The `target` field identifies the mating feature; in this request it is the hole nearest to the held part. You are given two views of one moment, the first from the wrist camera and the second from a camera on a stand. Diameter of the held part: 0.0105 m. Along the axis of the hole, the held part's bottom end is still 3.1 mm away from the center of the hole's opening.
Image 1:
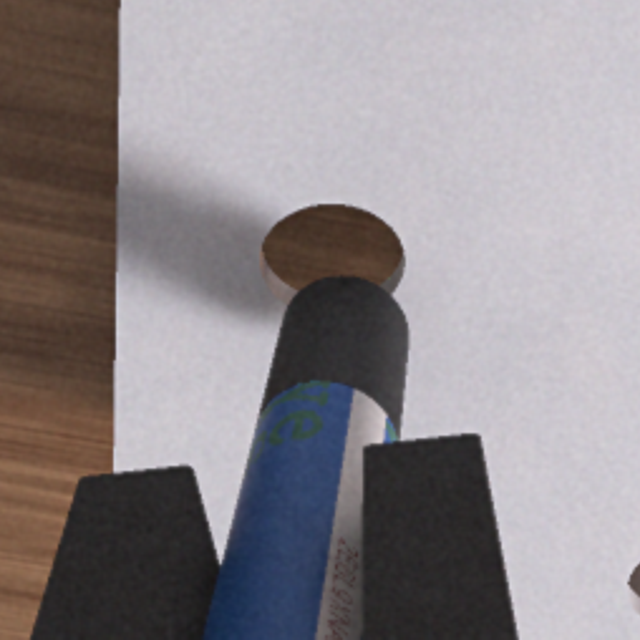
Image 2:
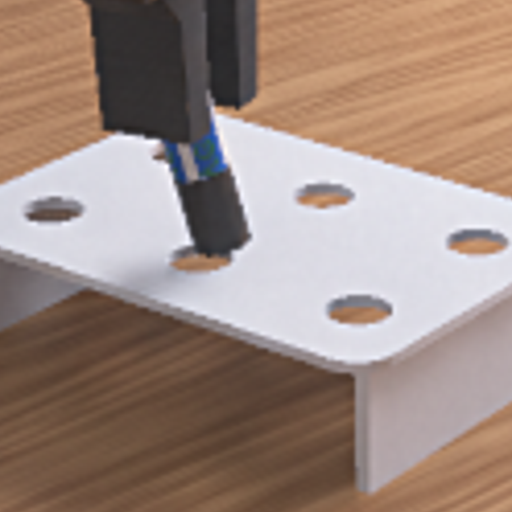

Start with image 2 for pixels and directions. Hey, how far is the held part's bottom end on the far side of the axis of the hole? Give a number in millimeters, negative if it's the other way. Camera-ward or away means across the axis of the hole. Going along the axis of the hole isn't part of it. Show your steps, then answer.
Image 2: tip at (223, 245), hole at (199, 258)
Image 1: tip at (345, 332), hole at (332, 261)
Let g be the gap along the axis, d the offset away from image 2's camera, and s the offset to the right in image 2
s ≈ 4.3 mm
In image 2 it looks 2.1 mm out along the axis: 0.91 g + 0.42 d = 2.1
In image 1 it looks 1.3 mm across the axis (right is positive): 0.78 d + 0.63 s = 1.3
Solving: g = 3.1 mm, d = -1.8 mm
Answer: -1.8

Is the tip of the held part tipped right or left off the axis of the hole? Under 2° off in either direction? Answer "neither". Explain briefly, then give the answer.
Tip at (223, 245)
10 mm back along its center line: (208, 194)
If it were straight, that would be at (221, 194)
The difference has a component of 13.1 px left
At about 5.71 px/mm, that's 13.1 / 5.71 = 2.3 mm
Its rear end leans asin(2.3 / 10) = 13° that way, so its tip points right
Answer: Right

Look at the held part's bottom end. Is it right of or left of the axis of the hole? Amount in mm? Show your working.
Tip at (223, 245), hole at (199, 258)
Gap along the axis ≈ 3.1 mm
Pushed straight in, it lands at (224, 261)
Its miss has a component of 24.1 px right
Scale that way ≈ 5.63 px/mm
Offset = 24.1 / 5.63 = 4.3 mm
Answer: 4.3 mm right

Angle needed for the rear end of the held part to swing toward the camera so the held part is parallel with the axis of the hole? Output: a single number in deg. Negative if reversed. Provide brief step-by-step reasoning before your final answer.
If it were straight, the held part would be seen about 66° from end-on
It's seen about 70° from end-on
Its rear end leans 70 - 66 = 4° away from the camera, so its tip points toward the camera
Answer: 4
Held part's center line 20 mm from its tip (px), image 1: (317, 496)
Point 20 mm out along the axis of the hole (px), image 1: (324, 466)
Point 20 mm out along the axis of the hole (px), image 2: (195, 155)
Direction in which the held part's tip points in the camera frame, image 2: [0.21, 0.87, 0.44]
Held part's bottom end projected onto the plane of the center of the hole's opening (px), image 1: (346, 304)
